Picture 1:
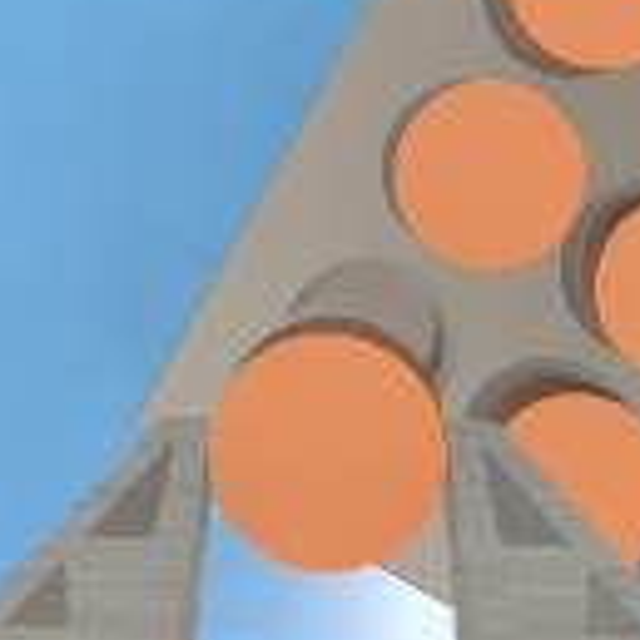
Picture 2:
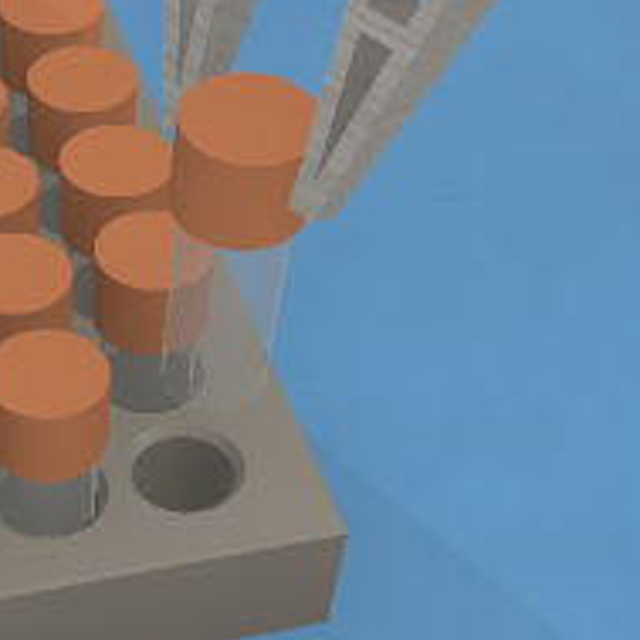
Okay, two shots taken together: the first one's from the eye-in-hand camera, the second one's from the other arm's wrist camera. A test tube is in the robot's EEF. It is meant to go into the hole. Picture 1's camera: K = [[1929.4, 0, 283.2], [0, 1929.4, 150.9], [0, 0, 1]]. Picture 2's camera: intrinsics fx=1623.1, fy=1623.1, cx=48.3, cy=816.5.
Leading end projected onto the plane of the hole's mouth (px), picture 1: (339, 349)
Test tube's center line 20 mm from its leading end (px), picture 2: (226, 282)
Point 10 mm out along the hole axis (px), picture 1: (372, 355)
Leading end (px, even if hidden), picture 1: (340, 375)
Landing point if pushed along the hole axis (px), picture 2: (201, 476)
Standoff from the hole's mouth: 23 mm
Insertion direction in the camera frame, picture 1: [0.02, -0.02, 1.00]
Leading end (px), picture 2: (212, 378)

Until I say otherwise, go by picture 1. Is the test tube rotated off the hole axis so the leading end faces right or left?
Right

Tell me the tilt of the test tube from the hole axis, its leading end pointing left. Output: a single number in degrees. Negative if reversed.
-2
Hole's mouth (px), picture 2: (183, 467)
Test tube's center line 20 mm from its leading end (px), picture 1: (335, 402)
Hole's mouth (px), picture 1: (370, 345)

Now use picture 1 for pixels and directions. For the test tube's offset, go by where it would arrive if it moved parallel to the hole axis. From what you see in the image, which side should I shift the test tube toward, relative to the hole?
The right

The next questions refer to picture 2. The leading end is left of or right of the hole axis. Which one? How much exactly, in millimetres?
3 mm right

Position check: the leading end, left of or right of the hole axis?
Right
